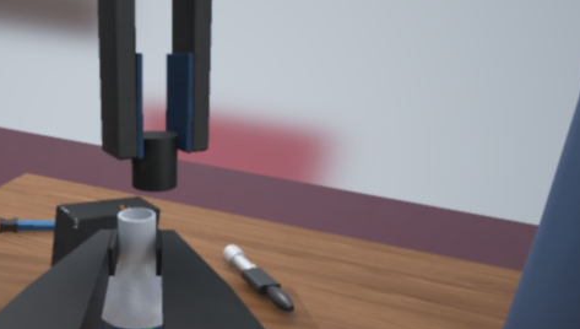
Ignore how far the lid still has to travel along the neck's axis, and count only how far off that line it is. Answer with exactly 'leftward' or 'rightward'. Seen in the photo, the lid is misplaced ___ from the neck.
rightward
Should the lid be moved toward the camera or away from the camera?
toward the camera
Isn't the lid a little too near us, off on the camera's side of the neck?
No
